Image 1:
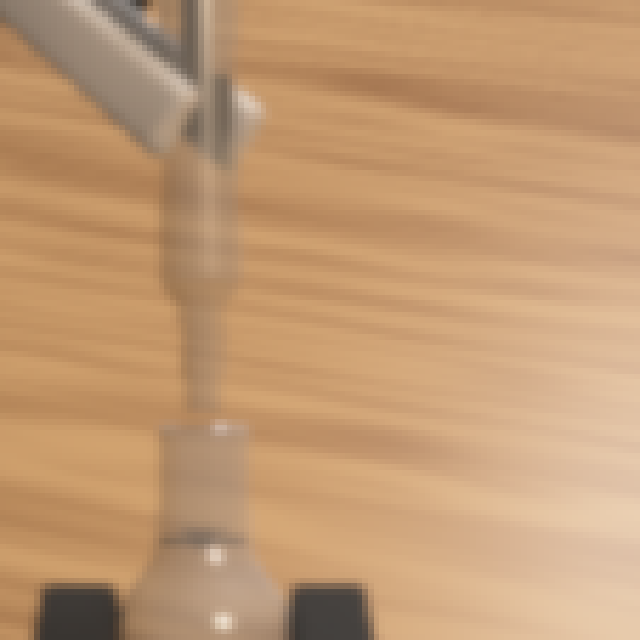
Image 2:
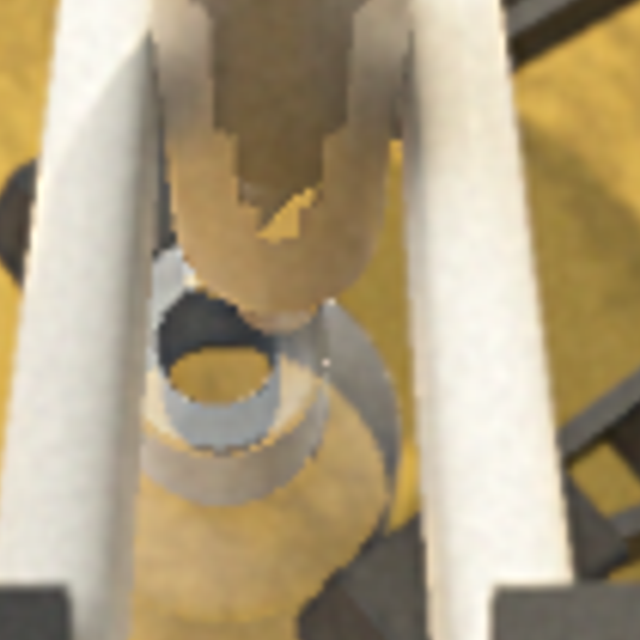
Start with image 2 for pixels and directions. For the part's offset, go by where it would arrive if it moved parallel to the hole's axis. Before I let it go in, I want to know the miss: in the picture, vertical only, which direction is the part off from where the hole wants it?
Up
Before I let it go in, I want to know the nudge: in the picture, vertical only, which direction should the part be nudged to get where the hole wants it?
Down
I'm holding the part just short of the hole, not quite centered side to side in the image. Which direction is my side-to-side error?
Rightward.
